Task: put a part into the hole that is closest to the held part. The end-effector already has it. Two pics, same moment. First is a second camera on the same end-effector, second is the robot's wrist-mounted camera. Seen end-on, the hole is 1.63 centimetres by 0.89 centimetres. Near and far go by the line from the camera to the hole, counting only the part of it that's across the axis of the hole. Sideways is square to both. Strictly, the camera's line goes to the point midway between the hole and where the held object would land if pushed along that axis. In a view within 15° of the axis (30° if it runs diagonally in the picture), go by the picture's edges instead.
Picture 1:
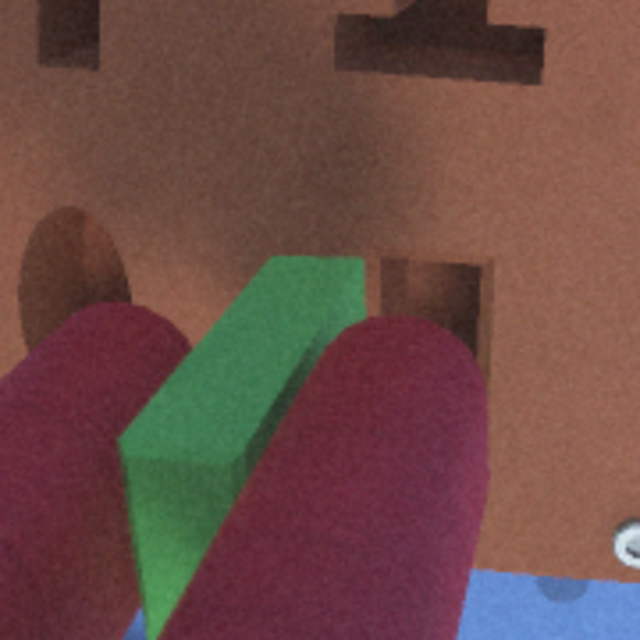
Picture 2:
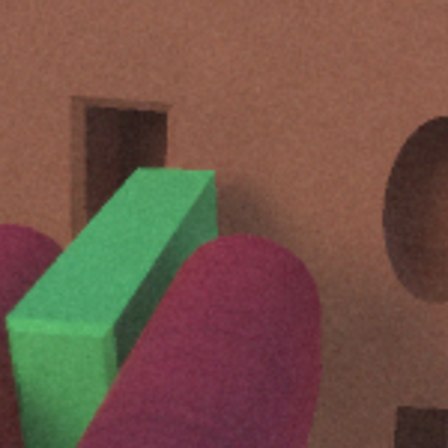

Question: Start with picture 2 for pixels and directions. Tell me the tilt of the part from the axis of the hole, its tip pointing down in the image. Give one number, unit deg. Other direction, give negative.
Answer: 0.1
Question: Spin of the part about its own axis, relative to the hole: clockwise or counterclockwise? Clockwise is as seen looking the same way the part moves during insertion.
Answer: Counterclockwise
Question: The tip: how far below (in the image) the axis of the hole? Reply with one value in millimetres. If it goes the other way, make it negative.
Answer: 3.4
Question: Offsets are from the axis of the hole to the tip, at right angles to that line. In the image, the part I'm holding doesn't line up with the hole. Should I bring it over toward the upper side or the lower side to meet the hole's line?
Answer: upper
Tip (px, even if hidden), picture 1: (323, 339)
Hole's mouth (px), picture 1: (425, 352)
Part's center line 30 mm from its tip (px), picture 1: (223, 507)
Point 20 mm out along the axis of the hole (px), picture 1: (382, 450)
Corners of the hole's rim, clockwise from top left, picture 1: (377, 260), (479, 269), (472, 439), (374, 430)
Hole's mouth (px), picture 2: (122, 186)
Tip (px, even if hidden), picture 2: (181, 239)
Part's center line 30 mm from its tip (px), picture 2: (96, 376)
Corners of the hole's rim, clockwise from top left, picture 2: (81, 108), (164, 115), (163, 262), (83, 254)
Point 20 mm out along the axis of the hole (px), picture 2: (65, 255)
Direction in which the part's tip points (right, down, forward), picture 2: [0.01, -0.19, 0.98]
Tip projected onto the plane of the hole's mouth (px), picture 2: (193, 218)
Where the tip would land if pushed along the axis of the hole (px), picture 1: (340, 314)
